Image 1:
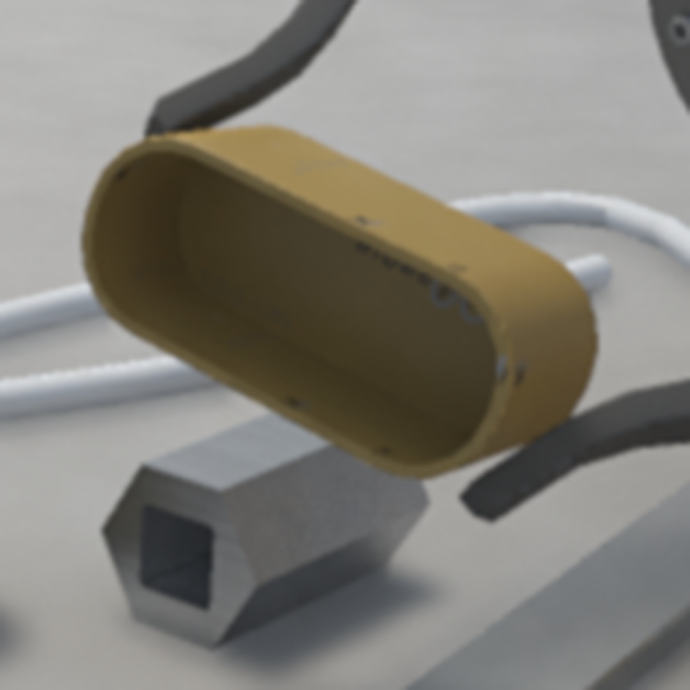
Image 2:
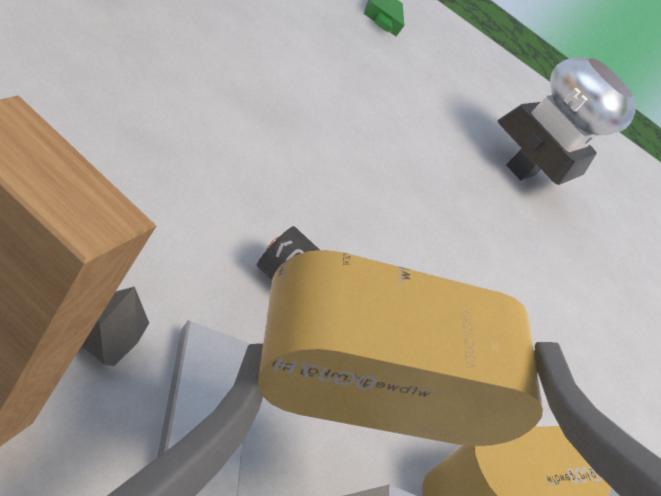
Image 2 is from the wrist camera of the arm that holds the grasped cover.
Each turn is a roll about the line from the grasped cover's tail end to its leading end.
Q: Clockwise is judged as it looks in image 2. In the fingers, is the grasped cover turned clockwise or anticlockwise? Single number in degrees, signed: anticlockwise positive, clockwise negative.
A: -22

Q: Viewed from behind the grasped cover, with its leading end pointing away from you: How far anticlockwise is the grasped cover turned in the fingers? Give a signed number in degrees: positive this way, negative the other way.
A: -22

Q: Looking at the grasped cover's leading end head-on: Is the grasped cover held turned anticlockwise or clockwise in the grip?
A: Anticlockwise

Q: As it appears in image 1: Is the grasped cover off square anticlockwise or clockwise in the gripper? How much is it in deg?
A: 22° anticlockwise
